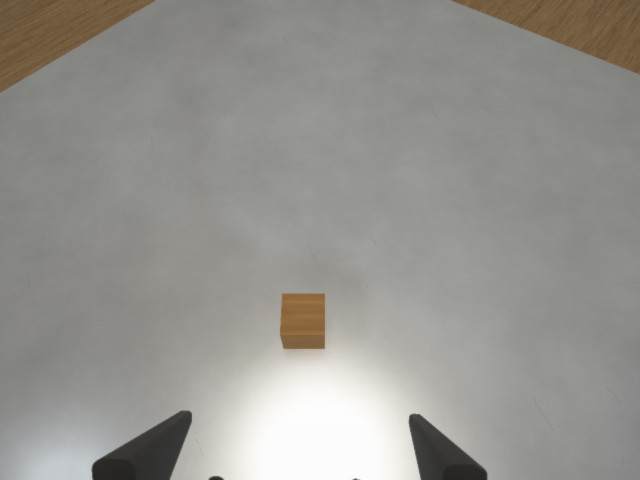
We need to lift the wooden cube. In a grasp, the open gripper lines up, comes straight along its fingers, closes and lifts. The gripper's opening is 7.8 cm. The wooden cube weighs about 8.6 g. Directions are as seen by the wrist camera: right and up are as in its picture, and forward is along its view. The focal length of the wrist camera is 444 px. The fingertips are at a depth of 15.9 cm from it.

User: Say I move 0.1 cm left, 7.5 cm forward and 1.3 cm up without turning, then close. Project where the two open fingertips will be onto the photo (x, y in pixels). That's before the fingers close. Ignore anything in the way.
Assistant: [230, 335] and [378, 336]

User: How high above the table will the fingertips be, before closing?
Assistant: 2.8 cm

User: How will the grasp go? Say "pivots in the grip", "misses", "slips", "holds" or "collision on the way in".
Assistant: misses

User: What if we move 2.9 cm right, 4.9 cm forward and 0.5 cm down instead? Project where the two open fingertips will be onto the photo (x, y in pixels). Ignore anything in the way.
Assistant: [283, 385] and [449, 388]

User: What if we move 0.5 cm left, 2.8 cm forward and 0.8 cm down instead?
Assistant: [198, 409] and [382, 412]

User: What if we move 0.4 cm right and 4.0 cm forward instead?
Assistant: [227, 381] and [400, 383]

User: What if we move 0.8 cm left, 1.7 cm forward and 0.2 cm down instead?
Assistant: [184, 403] and [379, 406]

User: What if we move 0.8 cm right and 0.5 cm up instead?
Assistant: [213, 403] and [430, 406]

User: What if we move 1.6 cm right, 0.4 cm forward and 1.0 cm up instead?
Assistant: [237, 386] and [450, 389]
